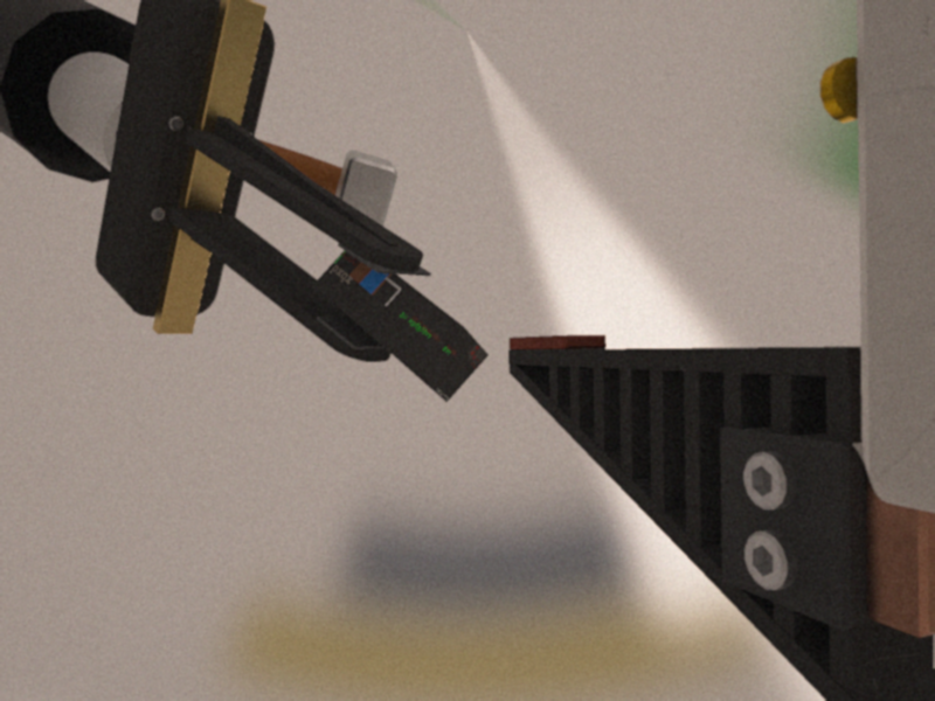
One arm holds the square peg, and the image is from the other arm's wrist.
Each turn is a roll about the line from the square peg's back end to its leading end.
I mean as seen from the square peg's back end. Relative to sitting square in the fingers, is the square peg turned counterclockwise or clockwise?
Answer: counterclockwise
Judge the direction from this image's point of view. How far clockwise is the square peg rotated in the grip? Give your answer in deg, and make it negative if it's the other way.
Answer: 31
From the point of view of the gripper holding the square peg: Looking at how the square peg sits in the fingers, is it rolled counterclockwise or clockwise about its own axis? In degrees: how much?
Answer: counterclockwise, 31°
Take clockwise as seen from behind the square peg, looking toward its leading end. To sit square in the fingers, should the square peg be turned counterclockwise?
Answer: no
